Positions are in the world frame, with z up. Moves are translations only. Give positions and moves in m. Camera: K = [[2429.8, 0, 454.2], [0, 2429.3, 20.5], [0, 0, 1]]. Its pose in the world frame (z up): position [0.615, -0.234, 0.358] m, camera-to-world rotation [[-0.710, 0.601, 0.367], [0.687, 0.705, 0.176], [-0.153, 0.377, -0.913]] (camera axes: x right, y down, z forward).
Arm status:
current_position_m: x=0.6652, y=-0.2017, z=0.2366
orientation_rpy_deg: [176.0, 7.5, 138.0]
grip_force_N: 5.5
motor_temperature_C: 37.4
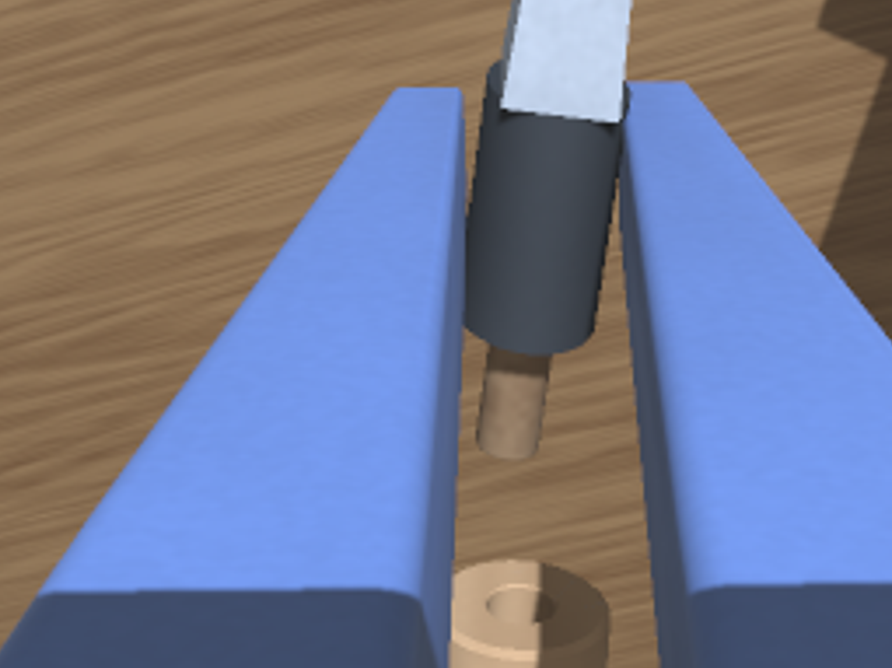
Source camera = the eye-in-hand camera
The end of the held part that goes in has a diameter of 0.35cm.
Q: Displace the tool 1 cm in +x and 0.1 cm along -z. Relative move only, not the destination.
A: x=0.0100, y=0.0000, z=-0.0010
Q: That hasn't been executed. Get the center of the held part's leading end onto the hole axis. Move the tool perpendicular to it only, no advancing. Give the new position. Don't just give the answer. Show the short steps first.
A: Now at x=0.6652, y=-0.2017, z=0.2366
Move by x=-0.0010, y=0.0009, z=0.0012
x: 0.6652 - 0.0010 = 0.6642
y: -0.2017 + 0.0009 = -0.2008
z: 0.2366 + 0.0012 = 0.2378
Answer: x=0.6642, y=-0.2008, z=0.2378
